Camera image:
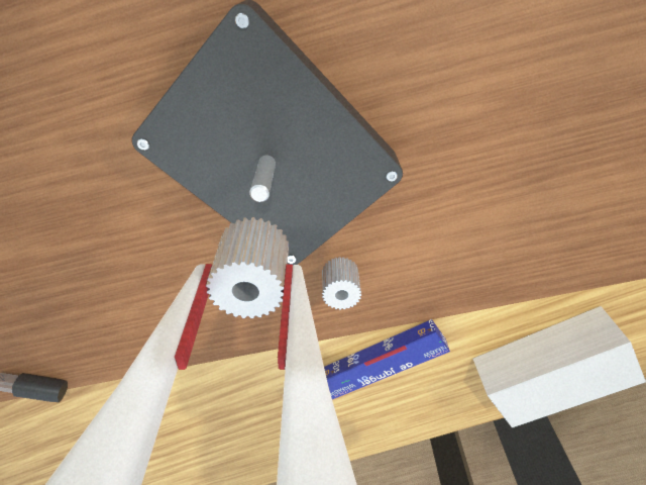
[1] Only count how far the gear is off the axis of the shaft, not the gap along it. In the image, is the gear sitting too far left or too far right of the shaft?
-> Right
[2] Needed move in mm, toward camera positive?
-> 0.8 mm
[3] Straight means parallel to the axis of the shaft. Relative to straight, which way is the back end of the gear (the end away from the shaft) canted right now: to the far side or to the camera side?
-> Far side
